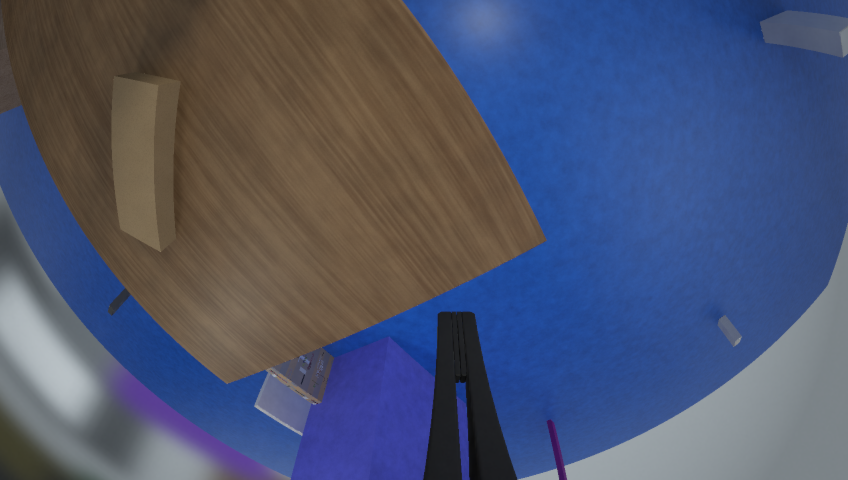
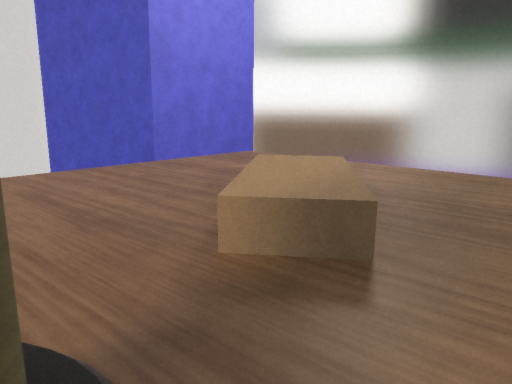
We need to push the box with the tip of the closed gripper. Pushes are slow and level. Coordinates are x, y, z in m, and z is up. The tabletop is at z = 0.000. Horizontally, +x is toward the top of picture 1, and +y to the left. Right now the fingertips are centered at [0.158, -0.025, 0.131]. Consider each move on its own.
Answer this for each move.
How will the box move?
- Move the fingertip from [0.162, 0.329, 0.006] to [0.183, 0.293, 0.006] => It slides, and turns counterclockwise by about 10° (seen from above).
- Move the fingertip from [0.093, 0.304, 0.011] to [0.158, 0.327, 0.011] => It slides, and turns clockwise by about 15° (seen from above).
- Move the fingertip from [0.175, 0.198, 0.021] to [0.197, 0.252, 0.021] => It slides along with almost no turn.
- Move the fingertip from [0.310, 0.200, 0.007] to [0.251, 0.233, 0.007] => It slides along with almost no turn.
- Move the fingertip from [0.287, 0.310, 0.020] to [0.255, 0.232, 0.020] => It slides, and turns clockwise by about 25° (seen from above).
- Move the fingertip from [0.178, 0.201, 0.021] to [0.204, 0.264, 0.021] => It slides along with almost no turn.
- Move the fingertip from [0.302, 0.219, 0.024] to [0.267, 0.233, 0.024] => It slides along with almost no turn.
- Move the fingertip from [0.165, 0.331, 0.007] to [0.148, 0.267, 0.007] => It slides, and turns counterclockwise by about 30° (seen from above).
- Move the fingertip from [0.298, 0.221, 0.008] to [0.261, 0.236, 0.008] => It slides along with almost no turn.
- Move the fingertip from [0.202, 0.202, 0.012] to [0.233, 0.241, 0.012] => It slides, and turns counterclockwise by about 25° (seen from above).
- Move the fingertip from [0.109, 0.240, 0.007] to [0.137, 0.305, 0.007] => It slides, and turns clockwise by about 30° (seen from above).
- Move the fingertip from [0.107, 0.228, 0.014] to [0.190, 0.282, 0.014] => It slides, and turns clockwise by about 35° (seen from above).
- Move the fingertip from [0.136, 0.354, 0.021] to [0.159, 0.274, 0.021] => It slides, and turns counterclockwise by about 25° (seen from above).
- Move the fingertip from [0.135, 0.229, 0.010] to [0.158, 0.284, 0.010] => It slides, and turns clockwise by about 25° (seen from above).
